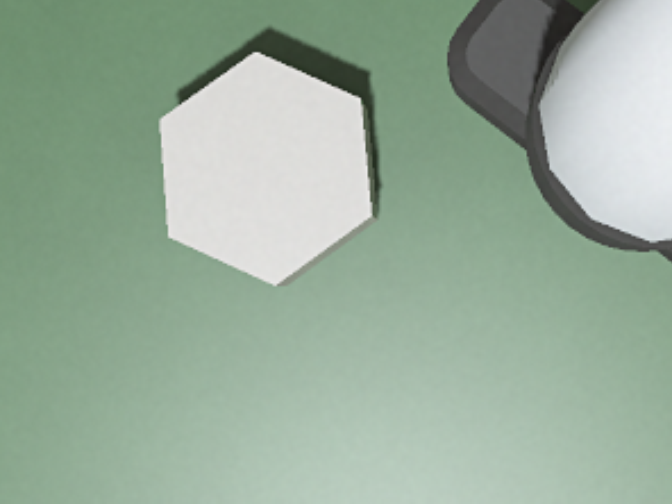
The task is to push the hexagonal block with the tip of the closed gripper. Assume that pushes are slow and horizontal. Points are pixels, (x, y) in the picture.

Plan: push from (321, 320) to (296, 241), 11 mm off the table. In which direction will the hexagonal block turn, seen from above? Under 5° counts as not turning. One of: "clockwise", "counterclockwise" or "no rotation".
no rotation
